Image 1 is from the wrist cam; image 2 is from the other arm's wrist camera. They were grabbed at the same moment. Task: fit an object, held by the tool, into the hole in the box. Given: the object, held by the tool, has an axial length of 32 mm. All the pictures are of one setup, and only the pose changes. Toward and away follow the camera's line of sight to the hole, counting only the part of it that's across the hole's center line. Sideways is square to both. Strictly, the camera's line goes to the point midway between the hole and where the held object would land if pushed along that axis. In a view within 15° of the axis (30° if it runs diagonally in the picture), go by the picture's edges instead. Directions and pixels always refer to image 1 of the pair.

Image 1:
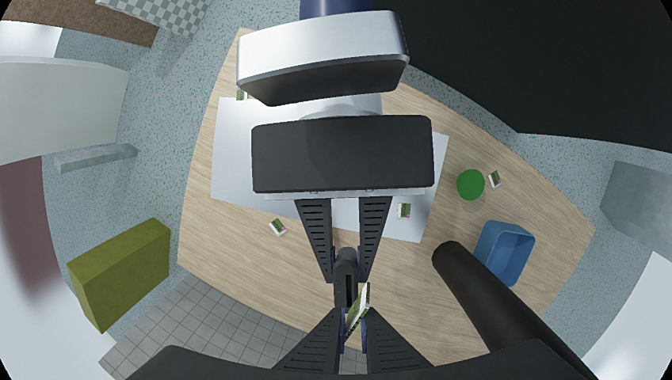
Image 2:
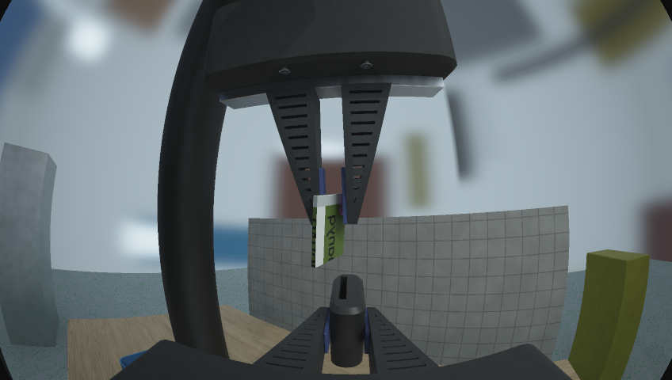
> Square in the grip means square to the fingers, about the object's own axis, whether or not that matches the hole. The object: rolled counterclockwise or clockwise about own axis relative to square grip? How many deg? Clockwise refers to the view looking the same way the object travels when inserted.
clockwise, 29°
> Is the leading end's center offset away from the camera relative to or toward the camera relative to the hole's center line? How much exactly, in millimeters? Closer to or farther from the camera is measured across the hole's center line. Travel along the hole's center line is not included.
toward, 3.9 mm
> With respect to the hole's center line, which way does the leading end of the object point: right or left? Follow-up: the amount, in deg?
right, 3°
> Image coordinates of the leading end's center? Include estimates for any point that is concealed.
(359, 297)
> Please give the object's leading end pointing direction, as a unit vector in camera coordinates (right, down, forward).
[0.15, -0.01, 0.99]

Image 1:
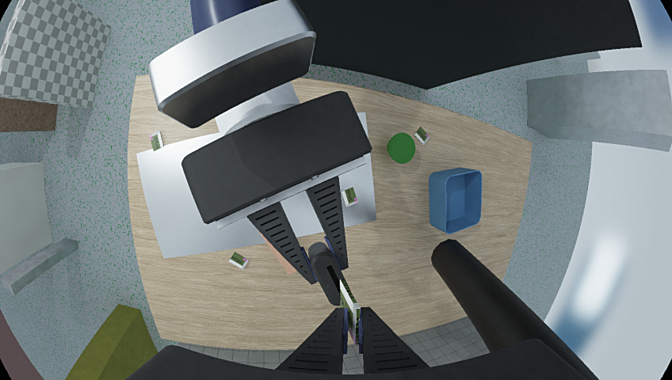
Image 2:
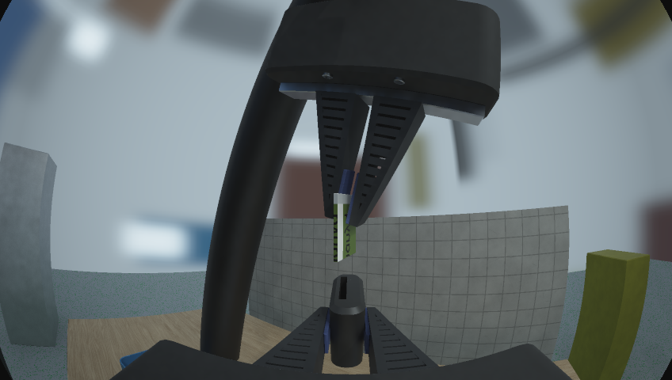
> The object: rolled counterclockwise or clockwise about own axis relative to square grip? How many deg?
clockwise, 2°
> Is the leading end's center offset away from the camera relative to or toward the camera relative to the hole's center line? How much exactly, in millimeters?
away, 3.6 mm
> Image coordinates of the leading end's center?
(341, 296)
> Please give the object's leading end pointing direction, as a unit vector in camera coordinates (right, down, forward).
[-0.21, -0.08, 0.97]

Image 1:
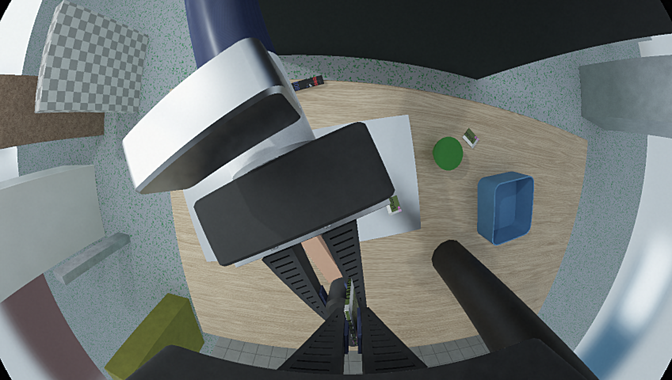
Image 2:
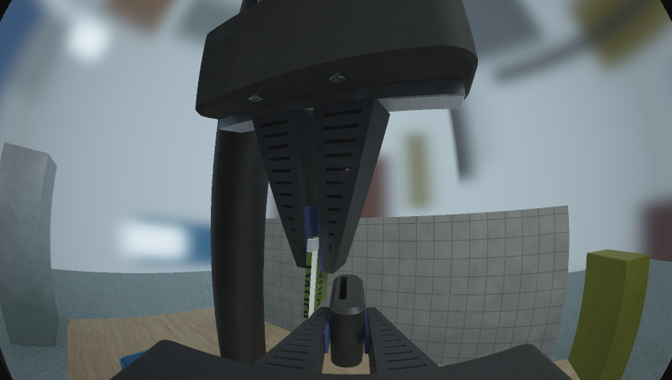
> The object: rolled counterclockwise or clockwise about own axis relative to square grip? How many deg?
counterclockwise, 11°
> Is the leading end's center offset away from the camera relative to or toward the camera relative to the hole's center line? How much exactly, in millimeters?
toward, 24.7 mm
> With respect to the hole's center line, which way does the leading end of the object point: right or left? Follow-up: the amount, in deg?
right, 2°
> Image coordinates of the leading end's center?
(353, 294)
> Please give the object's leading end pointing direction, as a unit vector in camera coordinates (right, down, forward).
[0.10, -0.13, 0.99]
